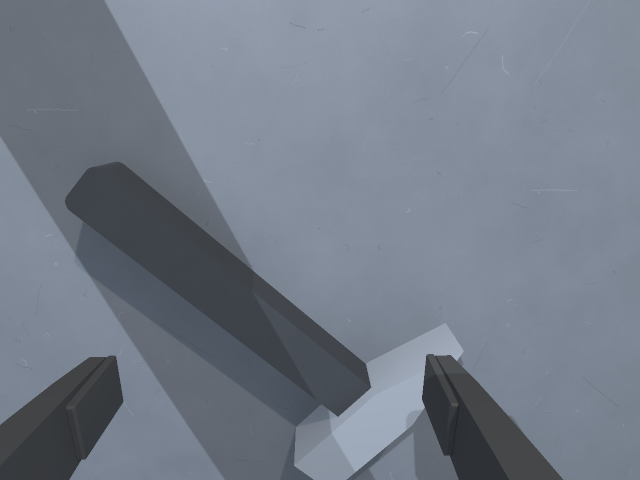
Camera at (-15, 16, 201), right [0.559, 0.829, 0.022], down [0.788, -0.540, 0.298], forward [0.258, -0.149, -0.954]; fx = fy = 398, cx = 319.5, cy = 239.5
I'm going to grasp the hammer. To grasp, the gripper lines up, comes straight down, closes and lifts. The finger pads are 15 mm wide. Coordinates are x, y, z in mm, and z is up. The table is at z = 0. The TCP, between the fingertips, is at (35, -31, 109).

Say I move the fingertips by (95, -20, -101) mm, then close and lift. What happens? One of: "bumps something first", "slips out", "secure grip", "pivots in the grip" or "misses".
secure grip

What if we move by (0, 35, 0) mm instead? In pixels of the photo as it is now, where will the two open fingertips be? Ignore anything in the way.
(224, 311) and (540, 310)
